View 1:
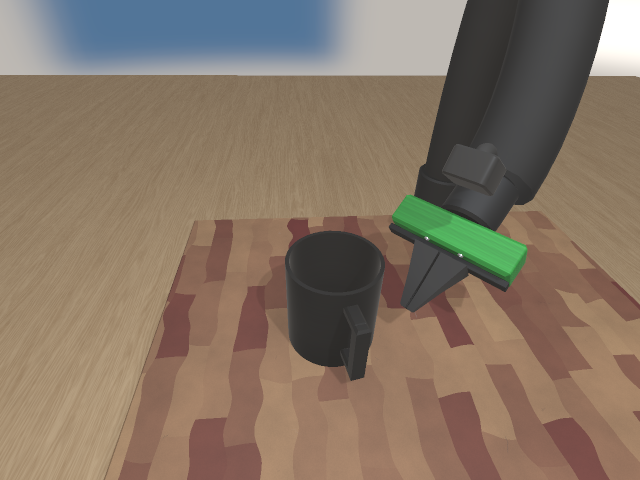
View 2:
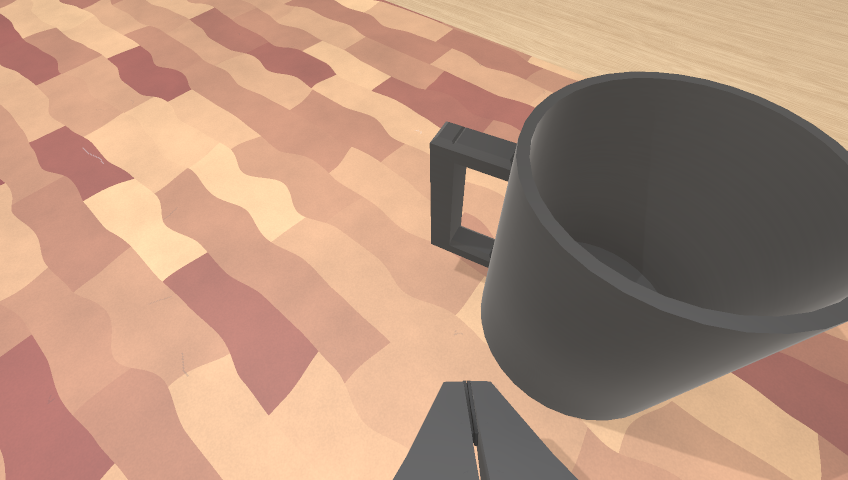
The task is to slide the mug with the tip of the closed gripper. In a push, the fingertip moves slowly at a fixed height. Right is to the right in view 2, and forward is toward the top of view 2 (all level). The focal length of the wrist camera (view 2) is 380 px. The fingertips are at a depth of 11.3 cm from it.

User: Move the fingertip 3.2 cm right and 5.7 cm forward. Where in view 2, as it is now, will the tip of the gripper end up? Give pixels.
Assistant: [540, 228]

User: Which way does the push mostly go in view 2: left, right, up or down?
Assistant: up

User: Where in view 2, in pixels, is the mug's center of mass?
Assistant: [592, 268]

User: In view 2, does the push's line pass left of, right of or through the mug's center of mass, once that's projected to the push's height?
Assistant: Left of it

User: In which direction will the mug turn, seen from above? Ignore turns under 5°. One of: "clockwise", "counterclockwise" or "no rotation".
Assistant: clockwise
